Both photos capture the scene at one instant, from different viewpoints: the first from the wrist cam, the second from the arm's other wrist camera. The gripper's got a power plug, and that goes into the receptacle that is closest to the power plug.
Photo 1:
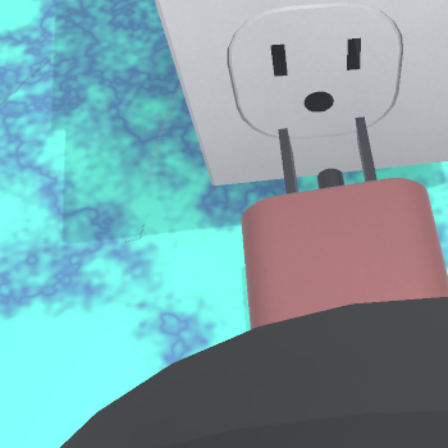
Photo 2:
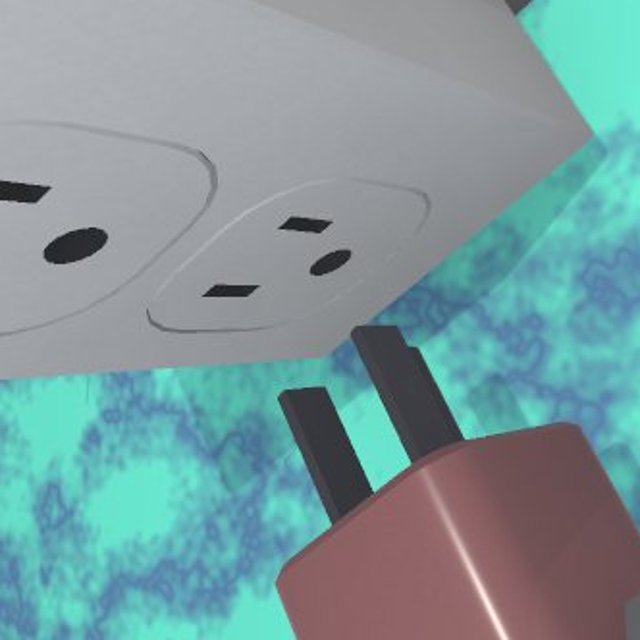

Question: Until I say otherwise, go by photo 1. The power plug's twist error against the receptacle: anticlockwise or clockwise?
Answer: The twist error is anticlockwise.
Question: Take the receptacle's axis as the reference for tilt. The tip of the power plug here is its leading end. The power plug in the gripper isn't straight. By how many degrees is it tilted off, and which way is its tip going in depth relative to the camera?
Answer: 3°, tip away from the camera
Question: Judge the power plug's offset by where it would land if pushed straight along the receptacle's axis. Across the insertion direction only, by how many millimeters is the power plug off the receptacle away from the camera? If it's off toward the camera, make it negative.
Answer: +3.9 mm
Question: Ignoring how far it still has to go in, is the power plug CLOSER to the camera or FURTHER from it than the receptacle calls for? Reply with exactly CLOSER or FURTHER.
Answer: FURTHER
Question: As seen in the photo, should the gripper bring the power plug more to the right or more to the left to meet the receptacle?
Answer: It should bring it more to the right.
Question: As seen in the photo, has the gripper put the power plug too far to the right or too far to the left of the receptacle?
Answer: It has put it too far to the left.
